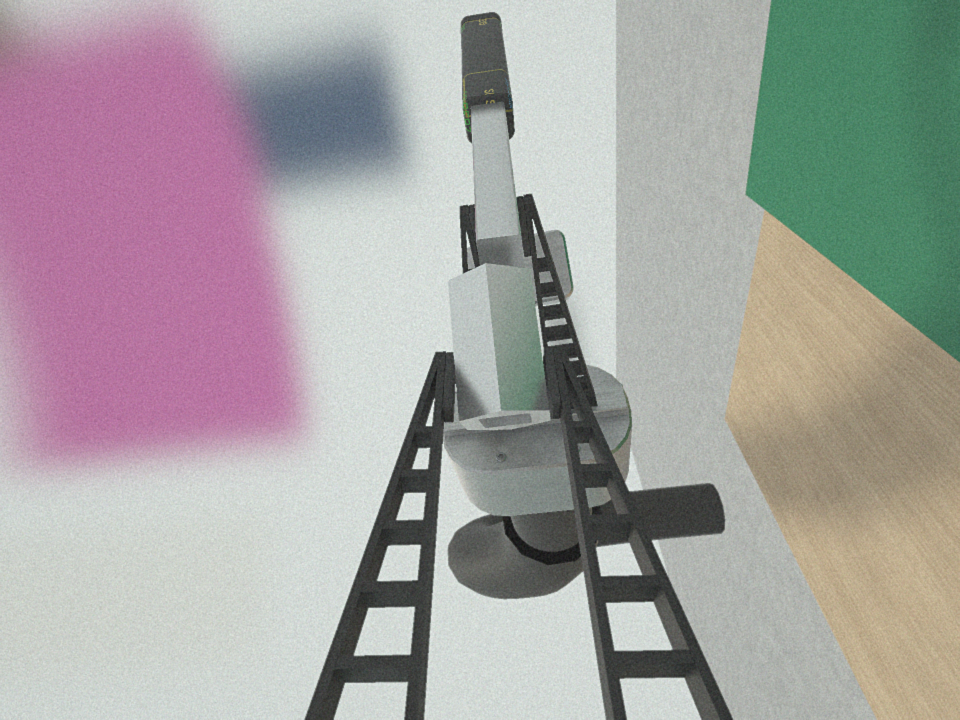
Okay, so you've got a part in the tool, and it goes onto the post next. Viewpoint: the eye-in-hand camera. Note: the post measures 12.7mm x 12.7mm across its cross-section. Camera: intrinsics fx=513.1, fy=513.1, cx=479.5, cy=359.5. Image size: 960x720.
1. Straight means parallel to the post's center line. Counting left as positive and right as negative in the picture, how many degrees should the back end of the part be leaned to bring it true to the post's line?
2°
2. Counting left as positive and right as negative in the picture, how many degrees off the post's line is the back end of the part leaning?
-2°
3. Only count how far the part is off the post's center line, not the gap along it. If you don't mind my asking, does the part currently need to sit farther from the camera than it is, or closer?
closer
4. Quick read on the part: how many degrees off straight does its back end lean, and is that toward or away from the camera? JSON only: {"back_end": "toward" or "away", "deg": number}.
{"back_end": "away", "deg": 20}
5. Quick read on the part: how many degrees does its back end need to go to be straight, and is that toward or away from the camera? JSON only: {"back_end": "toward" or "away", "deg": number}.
{"back_end": "toward", "deg": 20}
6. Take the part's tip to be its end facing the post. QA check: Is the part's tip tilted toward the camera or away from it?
The tip is tilted 20° toward the camera.
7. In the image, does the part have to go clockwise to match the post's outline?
Yes.
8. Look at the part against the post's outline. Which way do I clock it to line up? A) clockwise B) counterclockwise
A
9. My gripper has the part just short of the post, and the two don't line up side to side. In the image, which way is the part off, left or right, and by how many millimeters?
Left, 3 mm
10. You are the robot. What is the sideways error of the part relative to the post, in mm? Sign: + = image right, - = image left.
-3 mm
